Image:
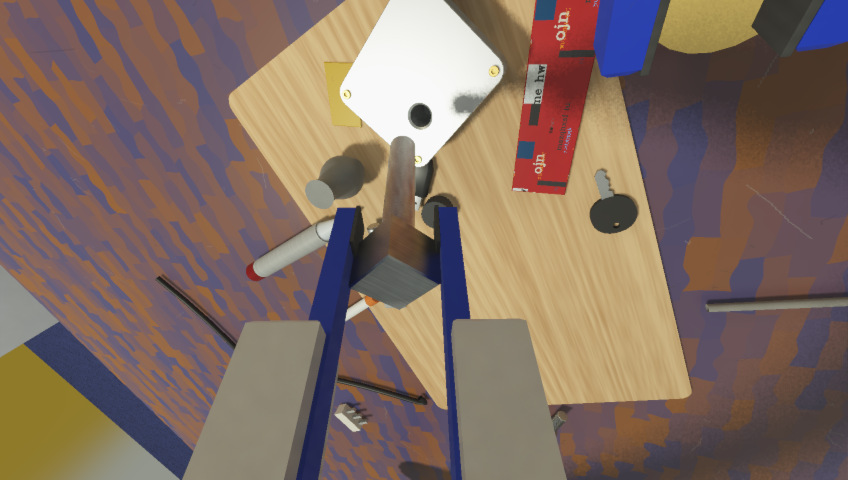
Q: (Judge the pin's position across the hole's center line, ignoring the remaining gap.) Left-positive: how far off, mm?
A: -3.7 mm
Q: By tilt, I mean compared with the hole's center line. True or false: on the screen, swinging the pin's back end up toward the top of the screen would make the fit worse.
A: False
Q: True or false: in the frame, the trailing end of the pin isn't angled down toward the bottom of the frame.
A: False
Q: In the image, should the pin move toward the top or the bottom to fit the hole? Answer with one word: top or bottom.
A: top
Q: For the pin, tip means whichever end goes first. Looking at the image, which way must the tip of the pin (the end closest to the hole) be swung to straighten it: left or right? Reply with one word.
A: right
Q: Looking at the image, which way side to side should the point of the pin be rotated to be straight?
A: Right
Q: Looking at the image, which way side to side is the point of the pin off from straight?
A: Left
